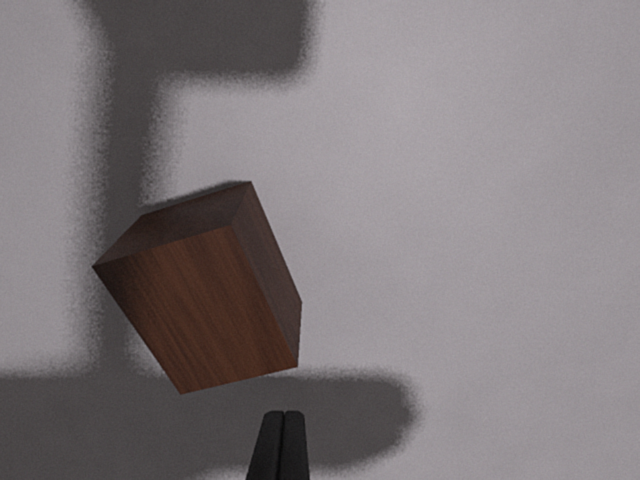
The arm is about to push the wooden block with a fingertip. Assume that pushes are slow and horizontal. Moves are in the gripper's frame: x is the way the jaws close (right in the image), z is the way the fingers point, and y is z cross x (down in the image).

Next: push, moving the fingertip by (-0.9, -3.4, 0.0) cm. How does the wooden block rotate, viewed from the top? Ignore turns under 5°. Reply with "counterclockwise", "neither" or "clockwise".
neither

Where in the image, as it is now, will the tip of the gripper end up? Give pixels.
(245, 335)
